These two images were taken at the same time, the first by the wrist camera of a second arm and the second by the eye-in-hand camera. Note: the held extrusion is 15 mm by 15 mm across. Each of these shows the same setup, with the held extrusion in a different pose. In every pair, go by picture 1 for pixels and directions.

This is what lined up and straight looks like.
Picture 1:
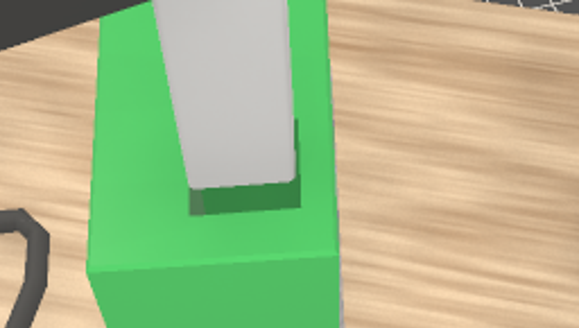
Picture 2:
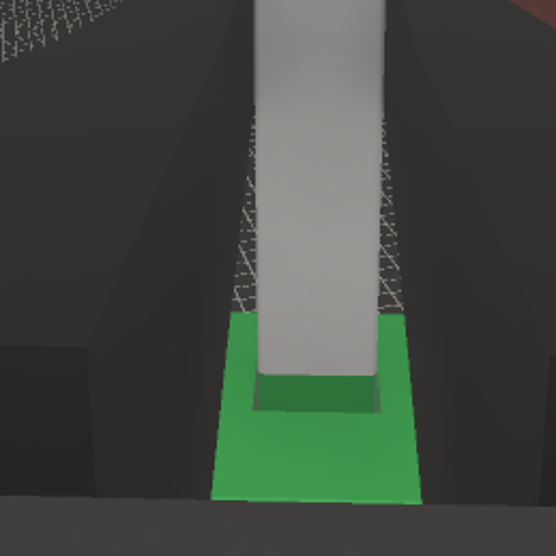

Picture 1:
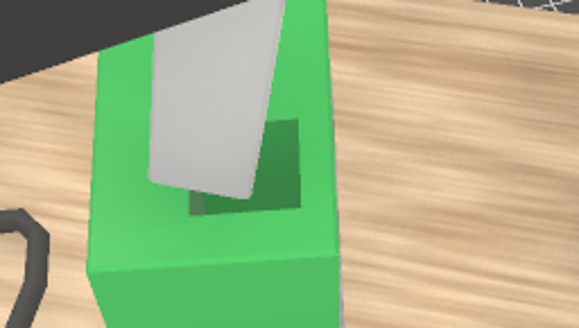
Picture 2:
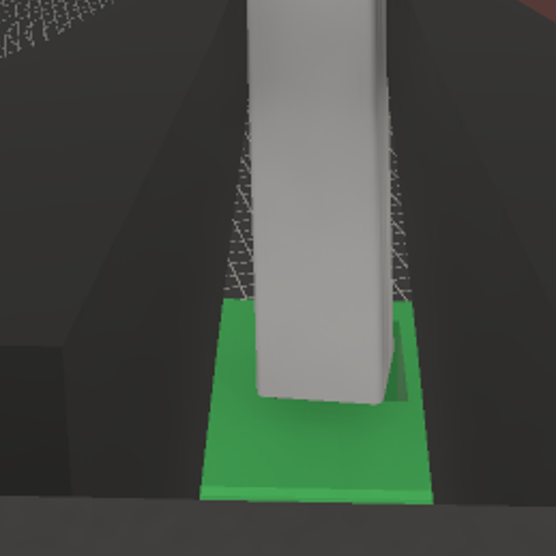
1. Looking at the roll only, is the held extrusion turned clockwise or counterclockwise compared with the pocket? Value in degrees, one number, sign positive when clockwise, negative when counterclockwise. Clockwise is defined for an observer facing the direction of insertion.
+9
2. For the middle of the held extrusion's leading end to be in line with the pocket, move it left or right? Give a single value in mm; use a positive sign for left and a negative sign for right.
-5
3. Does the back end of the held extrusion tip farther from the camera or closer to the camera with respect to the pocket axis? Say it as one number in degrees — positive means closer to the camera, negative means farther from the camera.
0
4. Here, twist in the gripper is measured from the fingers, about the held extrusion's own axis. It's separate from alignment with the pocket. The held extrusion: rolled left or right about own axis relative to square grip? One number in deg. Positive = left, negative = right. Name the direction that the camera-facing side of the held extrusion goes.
+9

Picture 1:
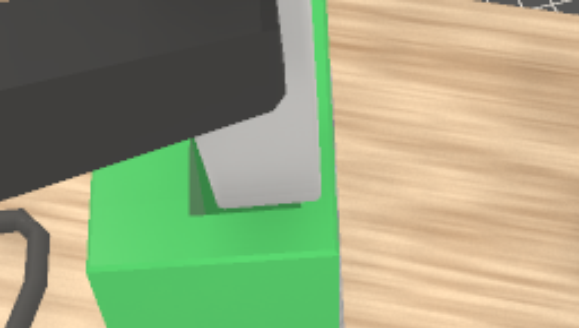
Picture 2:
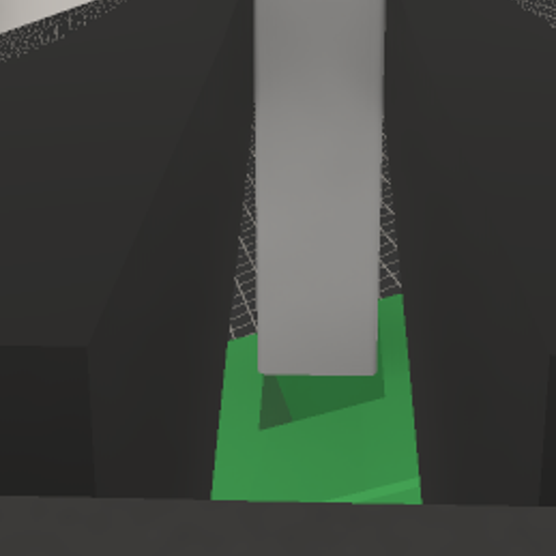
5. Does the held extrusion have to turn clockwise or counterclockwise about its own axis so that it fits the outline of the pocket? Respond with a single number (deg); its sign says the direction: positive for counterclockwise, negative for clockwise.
0
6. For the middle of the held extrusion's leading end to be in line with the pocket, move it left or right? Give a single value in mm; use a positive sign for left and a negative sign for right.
+3
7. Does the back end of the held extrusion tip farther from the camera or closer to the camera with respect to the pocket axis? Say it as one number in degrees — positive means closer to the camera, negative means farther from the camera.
+18
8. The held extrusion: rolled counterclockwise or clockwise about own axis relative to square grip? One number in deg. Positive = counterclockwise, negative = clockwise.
0

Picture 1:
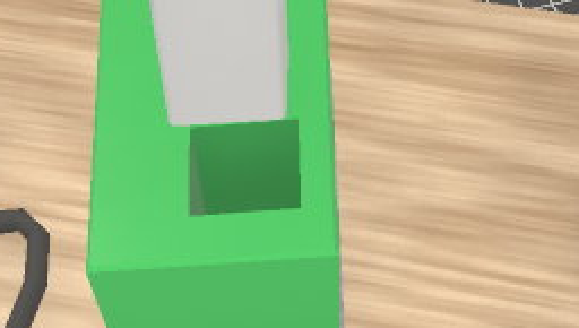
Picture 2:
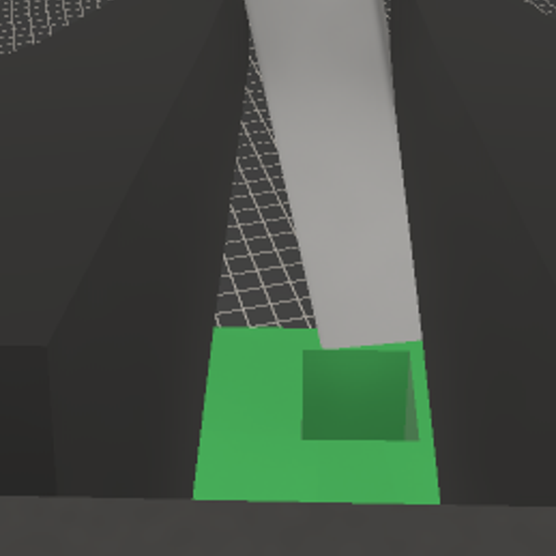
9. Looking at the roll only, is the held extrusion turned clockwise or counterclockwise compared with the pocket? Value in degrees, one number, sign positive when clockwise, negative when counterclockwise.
+2
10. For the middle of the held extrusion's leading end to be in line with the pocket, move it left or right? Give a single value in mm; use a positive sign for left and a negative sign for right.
-1
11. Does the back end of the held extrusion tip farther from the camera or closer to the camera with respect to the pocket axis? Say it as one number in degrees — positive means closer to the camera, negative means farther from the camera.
-10
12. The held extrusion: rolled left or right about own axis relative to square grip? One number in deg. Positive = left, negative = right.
+1

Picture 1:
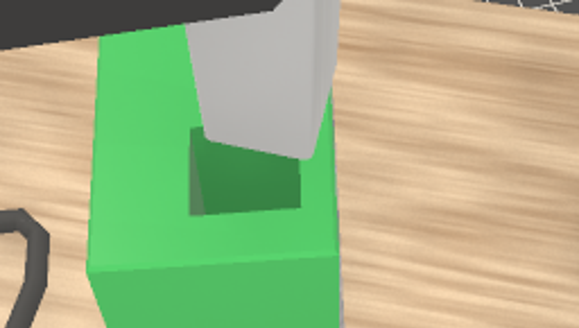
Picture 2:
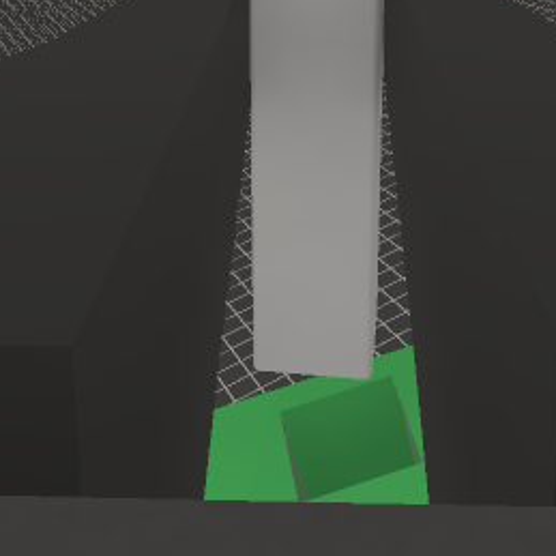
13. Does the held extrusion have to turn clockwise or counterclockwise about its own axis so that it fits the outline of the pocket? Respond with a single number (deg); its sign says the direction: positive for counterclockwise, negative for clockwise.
+16
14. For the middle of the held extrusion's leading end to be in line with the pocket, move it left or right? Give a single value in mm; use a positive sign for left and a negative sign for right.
+5
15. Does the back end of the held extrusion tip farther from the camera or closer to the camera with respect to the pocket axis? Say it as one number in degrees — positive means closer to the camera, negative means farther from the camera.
+15
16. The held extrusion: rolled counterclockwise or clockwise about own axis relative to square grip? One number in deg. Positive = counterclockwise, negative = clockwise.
-6
